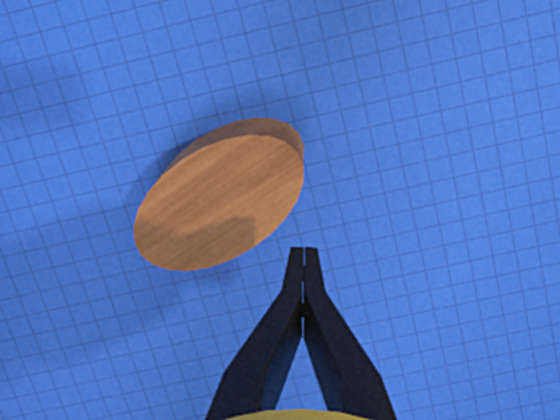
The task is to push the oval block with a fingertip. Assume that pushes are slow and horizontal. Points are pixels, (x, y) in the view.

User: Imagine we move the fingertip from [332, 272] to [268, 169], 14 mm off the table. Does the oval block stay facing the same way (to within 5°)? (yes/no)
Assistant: no
